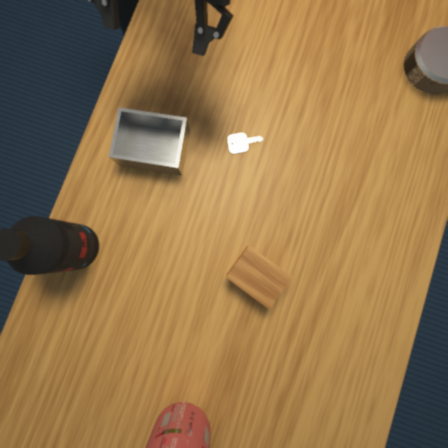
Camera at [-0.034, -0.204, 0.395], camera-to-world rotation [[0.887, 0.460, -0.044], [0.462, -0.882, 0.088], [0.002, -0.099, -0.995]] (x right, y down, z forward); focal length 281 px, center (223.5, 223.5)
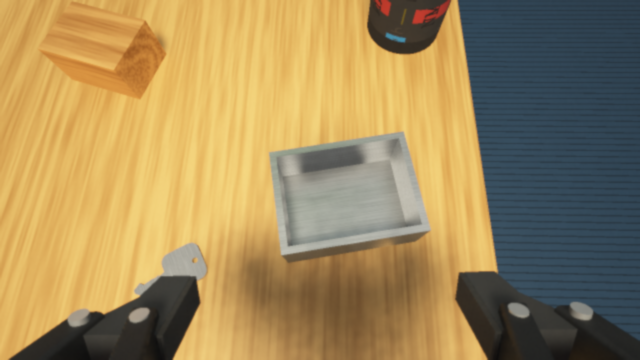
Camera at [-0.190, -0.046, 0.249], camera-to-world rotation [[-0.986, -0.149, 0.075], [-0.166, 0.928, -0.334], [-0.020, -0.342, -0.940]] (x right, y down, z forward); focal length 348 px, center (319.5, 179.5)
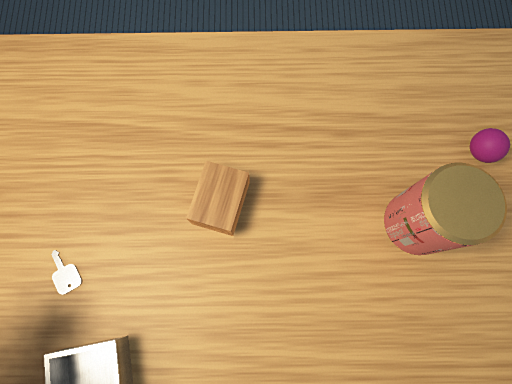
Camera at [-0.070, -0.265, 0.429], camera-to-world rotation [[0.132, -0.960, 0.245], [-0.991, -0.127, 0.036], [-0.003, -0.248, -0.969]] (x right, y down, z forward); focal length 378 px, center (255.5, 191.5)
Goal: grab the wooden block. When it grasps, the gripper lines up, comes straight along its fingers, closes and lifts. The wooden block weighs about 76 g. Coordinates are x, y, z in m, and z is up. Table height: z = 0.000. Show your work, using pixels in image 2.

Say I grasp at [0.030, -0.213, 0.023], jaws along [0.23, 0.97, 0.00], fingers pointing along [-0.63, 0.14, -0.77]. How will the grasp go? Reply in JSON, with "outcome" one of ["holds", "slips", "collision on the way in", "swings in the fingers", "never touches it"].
Open fingertips: [64, 82] and [120, 9]
Their height above the table: 0.023 m
Way in: clear.
The fingers overlap it by 0.025 m from their tips.
Width at the pads: 0.049 m
Once gripped, the pads press on it head-on.
Weight: about 76 g
Center of mass: [106, 51]
The pads can hold that.
Answer: {"outcome": "holds"}
